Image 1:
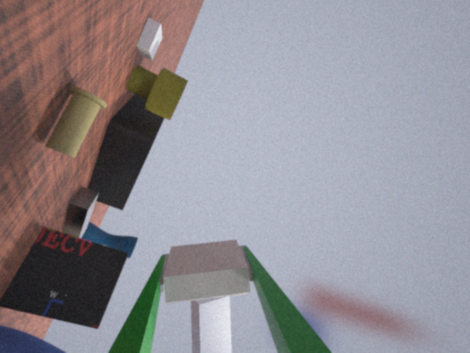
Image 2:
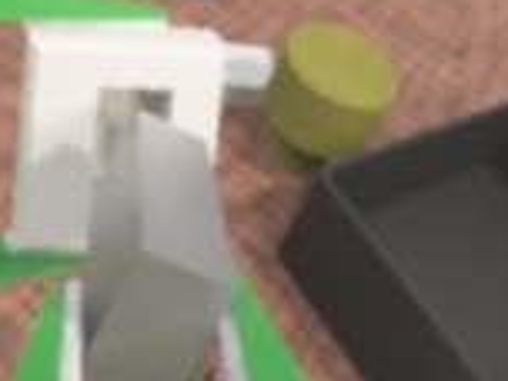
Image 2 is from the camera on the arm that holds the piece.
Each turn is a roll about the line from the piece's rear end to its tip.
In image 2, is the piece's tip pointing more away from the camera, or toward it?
away

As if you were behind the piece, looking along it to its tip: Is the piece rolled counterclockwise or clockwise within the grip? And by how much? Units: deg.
clockwise, 30.7°

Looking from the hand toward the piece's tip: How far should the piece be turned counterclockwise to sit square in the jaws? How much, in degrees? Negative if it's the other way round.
30.7
